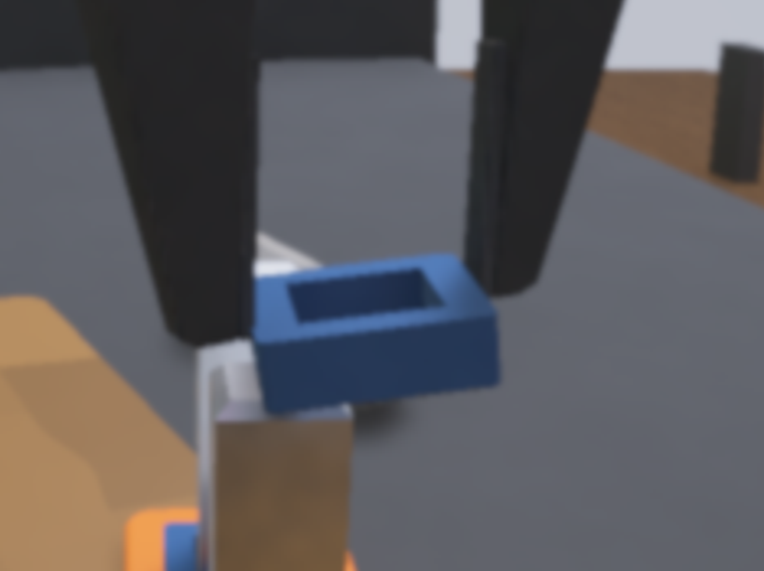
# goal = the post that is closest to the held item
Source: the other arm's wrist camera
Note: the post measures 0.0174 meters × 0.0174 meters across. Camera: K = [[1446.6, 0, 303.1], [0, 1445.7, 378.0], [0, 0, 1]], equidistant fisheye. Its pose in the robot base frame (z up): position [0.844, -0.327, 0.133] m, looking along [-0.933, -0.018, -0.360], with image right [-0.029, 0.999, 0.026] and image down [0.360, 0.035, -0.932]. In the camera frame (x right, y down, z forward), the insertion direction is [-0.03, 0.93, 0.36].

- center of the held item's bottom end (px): [368, 362]
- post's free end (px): [278, 380]
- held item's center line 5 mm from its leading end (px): [365, 326]
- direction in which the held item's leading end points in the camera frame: [0.09, 0.93, 0.34]
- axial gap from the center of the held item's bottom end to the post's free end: 2 mm
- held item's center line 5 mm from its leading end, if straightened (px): [370, 326]
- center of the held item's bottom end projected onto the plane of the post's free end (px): [367, 379]
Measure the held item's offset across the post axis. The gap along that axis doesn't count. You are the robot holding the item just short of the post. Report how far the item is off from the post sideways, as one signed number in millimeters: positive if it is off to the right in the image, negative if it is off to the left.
+12 mm
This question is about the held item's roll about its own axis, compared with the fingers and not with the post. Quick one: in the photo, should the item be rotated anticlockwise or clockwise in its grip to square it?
It should be rotated anticlockwise in its grip.
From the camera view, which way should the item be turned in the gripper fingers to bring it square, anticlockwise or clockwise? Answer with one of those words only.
anticlockwise
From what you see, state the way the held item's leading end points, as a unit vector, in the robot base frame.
[0.01, 0.12, -0.99]
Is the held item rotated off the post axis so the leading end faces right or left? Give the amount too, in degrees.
right, 7°
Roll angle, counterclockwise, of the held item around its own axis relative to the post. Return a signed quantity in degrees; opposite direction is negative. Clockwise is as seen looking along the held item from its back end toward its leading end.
0
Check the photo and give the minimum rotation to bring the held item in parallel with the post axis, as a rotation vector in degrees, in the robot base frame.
[-7, 1, 0]
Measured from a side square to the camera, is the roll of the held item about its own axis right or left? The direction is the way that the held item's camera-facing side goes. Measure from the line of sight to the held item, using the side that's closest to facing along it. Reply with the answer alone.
right
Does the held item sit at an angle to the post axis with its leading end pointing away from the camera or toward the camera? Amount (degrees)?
toward, 1°
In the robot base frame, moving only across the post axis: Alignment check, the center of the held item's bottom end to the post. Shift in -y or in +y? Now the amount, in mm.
-y, 12 mm
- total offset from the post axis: 12 mm
